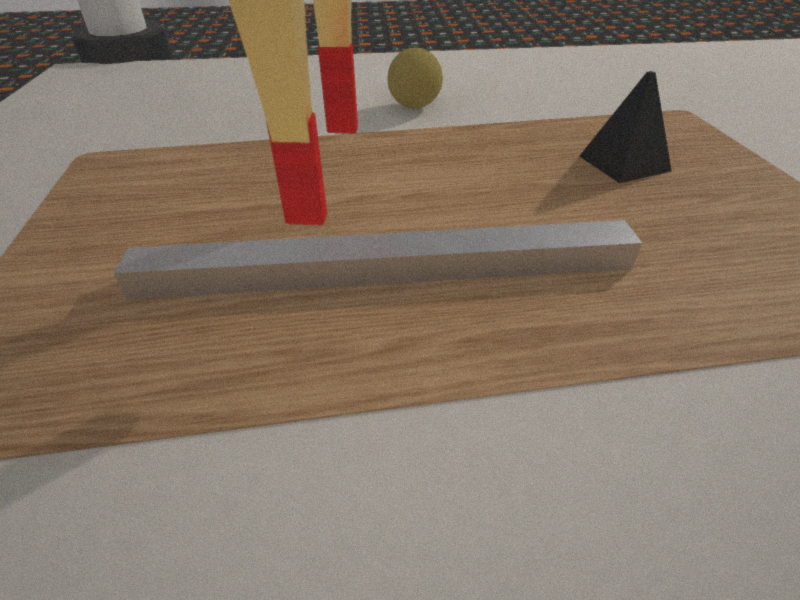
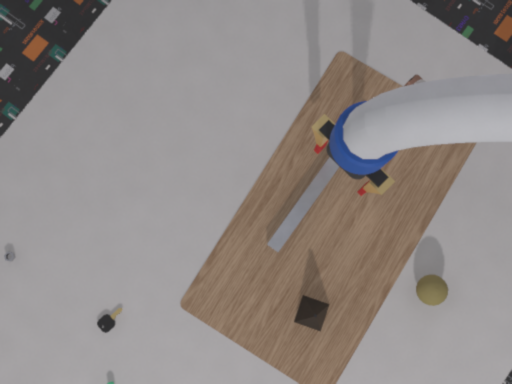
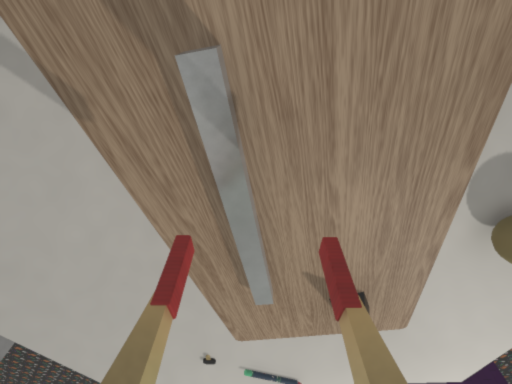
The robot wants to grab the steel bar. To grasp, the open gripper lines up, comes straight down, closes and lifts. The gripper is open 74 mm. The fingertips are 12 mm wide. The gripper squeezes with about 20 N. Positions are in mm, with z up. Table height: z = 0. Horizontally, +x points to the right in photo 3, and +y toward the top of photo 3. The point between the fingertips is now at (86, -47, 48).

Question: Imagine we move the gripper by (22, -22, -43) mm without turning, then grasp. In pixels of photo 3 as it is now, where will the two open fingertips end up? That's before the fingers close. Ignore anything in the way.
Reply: (237, 218) and (331, 219)

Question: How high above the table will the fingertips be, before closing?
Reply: 5 mm

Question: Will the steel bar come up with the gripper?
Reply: No.

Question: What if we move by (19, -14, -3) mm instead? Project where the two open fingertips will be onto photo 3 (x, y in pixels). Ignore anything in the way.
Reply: (228, 254) and (345, 255)
